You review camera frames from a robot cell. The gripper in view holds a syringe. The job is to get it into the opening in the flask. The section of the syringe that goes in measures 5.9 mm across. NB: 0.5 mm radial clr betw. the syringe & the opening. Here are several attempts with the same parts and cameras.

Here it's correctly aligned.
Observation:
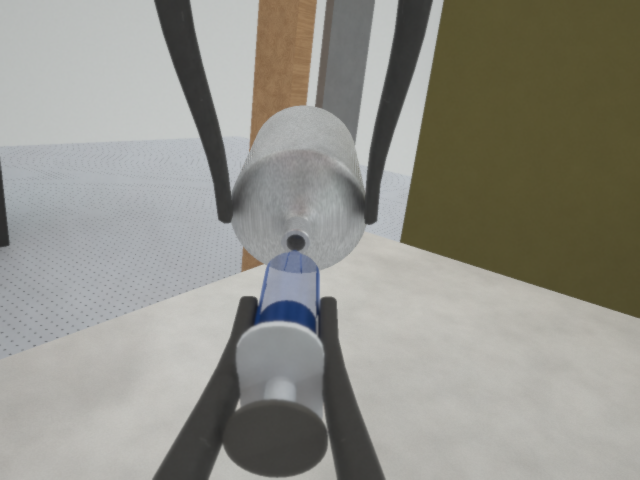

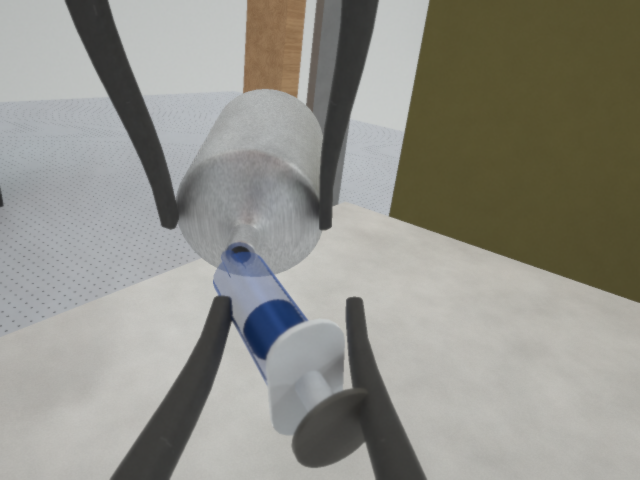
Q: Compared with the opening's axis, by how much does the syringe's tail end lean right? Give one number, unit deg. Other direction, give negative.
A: 26

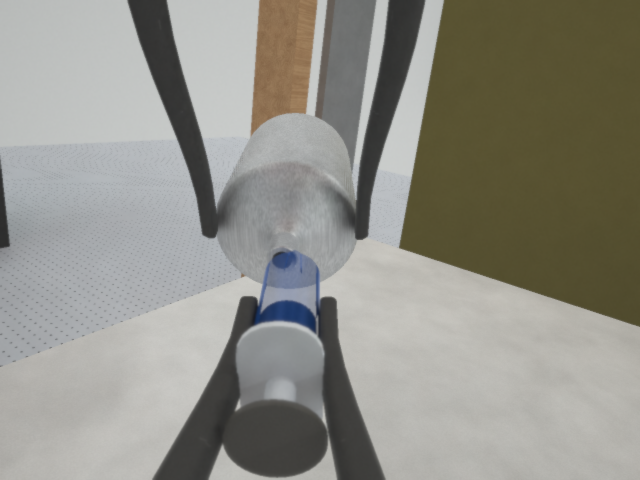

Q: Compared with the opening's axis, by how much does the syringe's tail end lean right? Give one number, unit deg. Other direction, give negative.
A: 0
